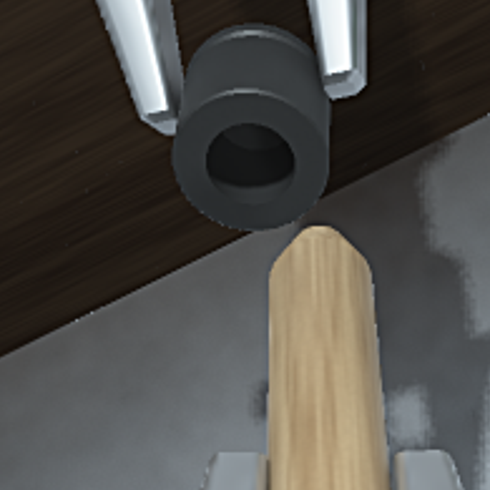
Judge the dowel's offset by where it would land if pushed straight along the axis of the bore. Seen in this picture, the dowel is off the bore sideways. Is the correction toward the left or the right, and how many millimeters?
Toward the left, 10.9 mm
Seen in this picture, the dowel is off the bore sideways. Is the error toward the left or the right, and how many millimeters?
Toward the right, 10.9 mm
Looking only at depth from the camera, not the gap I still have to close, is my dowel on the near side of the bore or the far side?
It's on the near side.
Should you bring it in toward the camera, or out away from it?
Out away from it
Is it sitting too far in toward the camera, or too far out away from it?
Too far in toward the camera
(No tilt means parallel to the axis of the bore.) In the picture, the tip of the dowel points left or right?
left
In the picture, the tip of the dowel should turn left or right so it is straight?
right
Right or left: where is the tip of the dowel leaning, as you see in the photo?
left
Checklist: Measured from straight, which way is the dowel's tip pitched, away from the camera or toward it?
The tip is pitched 2° away from the camera.
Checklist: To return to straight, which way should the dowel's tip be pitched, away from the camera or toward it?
The tip should be pitched 2° toward the camera.
